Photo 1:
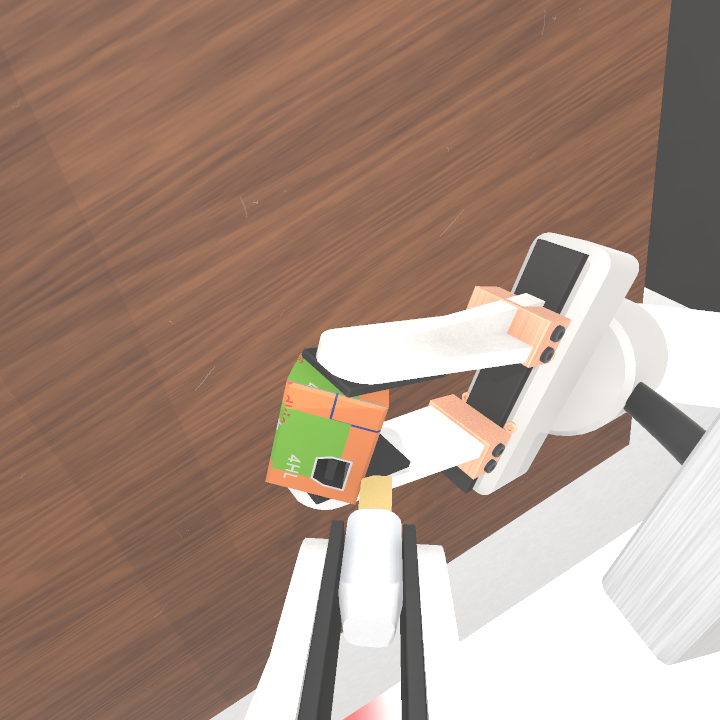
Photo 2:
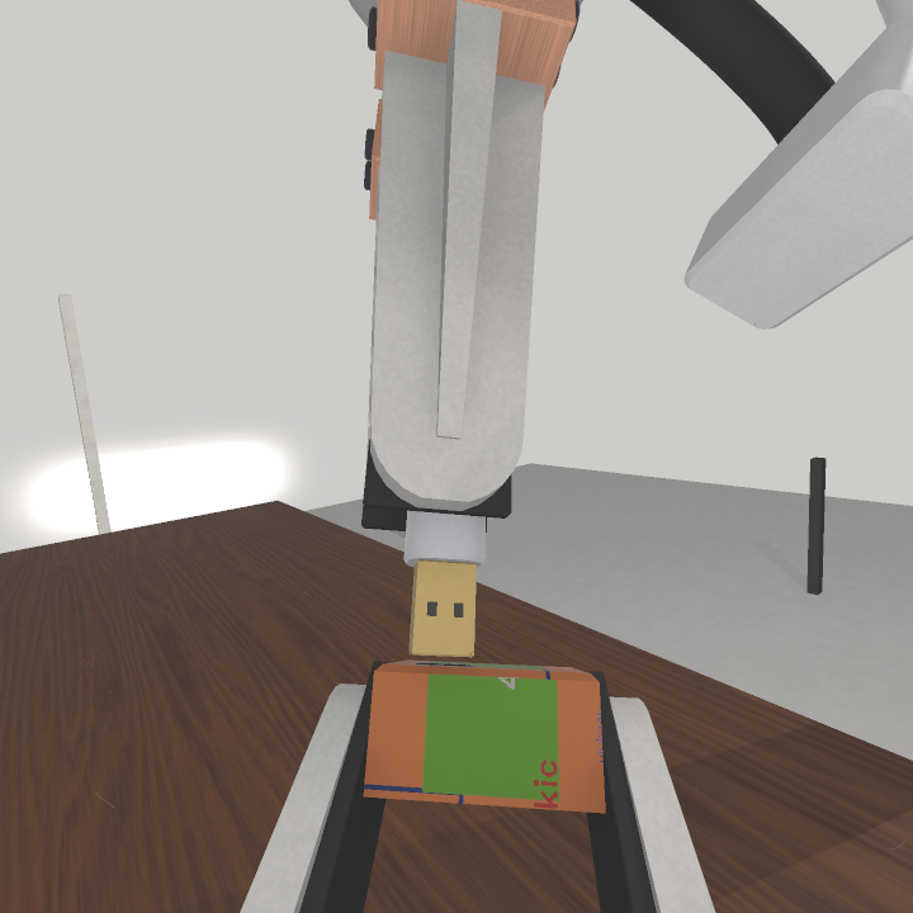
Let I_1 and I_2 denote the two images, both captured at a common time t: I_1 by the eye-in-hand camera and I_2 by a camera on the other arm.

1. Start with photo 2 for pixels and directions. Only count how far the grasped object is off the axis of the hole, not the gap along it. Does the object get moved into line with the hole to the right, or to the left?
right
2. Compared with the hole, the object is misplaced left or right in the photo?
Left
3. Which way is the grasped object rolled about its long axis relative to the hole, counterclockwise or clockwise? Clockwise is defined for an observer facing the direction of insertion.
counterclockwise
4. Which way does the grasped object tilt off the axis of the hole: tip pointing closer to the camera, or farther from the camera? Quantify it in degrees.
0.0 deg
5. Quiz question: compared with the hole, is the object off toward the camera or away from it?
Toward it
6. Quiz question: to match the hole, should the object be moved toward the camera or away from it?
Away from it
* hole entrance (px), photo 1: (330, 472)
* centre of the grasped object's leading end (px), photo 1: (376, 487)
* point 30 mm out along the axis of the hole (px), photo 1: (307, 582)
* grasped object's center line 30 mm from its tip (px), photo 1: (370, 605)
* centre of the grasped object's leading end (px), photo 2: (438, 655)
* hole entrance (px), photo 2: (445, 664)
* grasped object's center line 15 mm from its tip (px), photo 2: (444, 543)
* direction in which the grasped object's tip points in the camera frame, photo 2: [-0.04, 0.94, -0.34]
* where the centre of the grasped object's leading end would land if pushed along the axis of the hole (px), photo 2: (438, 667)
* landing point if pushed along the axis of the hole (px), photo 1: (376, 483)
